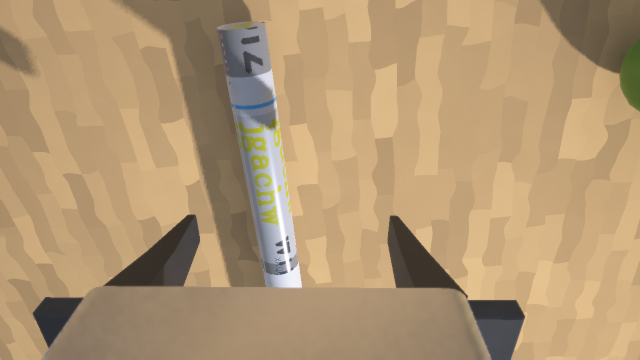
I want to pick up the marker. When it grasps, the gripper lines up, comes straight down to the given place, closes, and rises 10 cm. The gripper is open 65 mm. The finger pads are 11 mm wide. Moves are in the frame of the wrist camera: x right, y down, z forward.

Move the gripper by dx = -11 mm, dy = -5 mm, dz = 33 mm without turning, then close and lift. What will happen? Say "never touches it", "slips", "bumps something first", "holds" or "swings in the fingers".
holds

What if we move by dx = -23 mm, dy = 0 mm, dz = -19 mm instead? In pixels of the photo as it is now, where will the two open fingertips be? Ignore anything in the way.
(99, 234) and (320, 236)

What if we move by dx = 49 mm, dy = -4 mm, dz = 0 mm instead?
(341, 215) and (532, 216)

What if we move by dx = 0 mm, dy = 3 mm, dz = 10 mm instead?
(206, 233) and (384, 234)
